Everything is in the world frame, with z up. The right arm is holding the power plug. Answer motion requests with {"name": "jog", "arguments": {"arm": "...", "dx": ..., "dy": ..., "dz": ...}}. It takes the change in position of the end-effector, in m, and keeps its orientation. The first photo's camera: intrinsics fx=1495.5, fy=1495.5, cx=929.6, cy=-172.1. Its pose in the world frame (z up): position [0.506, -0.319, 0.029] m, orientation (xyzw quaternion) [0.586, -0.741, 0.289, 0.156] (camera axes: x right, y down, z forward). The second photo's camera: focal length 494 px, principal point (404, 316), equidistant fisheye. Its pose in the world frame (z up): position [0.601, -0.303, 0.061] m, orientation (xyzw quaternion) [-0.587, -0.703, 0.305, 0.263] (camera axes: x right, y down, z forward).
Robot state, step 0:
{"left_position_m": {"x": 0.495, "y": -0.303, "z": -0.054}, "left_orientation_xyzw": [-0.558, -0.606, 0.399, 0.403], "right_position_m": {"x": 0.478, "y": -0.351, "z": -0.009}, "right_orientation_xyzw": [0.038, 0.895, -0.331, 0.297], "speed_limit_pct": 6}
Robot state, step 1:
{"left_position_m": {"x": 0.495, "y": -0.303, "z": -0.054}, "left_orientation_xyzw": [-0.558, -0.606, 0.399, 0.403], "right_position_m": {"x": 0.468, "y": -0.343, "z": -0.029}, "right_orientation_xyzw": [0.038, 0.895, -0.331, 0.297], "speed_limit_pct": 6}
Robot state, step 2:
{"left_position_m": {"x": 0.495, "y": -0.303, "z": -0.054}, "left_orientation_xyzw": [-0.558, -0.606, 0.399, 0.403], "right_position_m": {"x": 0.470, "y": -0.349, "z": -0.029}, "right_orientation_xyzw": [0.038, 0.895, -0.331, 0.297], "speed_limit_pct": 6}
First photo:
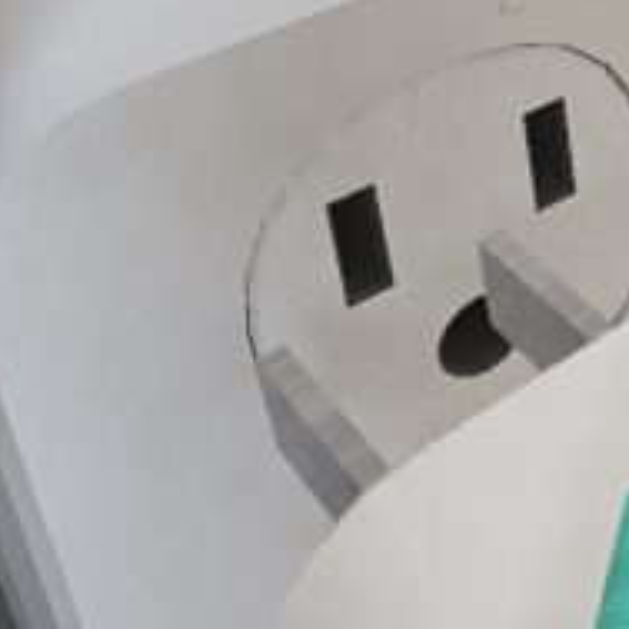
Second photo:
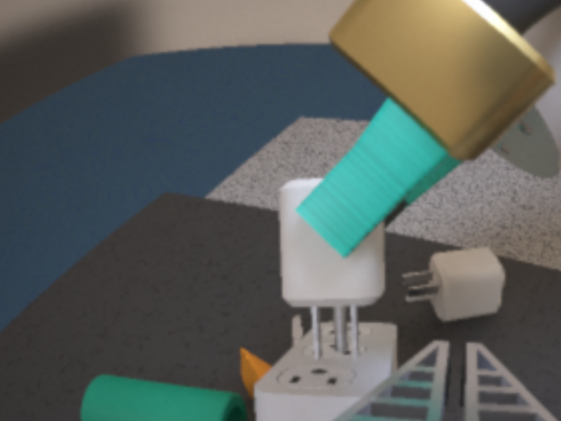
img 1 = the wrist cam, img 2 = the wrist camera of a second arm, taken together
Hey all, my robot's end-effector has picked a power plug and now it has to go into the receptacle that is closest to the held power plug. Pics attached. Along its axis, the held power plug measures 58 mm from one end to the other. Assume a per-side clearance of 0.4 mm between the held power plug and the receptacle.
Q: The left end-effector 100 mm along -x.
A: {"name": "jog", "arguments": {"arm": "left", "dx": -0.100, "dy": 0.000, "dz": 0.000}}
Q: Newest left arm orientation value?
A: [-0.558, -0.606, 0.399, 0.403]
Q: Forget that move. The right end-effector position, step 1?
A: {"x": 0.468, "y": -0.343, "z": -0.029}
